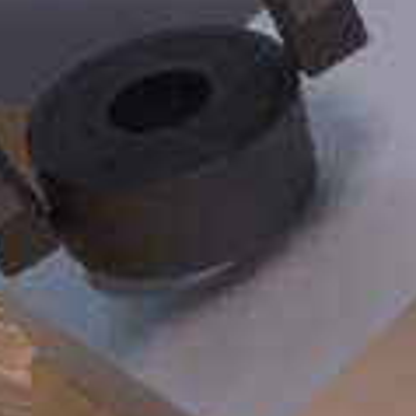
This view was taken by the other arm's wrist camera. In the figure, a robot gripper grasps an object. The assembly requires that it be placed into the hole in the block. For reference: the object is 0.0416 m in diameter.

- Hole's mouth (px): (190, 201)
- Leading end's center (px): (184, 192)
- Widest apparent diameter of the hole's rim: 259 px
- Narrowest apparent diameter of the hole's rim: 131 px
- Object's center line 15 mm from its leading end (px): (161, 109)
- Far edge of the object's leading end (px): (148, 130)
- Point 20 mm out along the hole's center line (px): (131, 105)
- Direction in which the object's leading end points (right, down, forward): [0.25, 0.67, 0.70]
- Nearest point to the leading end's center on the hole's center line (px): (171, 171)
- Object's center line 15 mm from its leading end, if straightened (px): (137, 116)
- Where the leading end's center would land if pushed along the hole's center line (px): (203, 223)
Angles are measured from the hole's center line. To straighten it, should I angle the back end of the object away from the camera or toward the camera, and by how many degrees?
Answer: Away from the camera, 5 degrees
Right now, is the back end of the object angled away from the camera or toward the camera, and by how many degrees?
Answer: Toward the camera, 5 degrees
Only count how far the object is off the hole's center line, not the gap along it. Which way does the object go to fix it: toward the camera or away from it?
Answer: Away from the camera, 7.7 mm.
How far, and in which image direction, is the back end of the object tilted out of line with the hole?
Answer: 14° to the right
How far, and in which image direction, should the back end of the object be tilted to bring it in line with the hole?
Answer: 14° to the left
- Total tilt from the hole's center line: 14 degrees
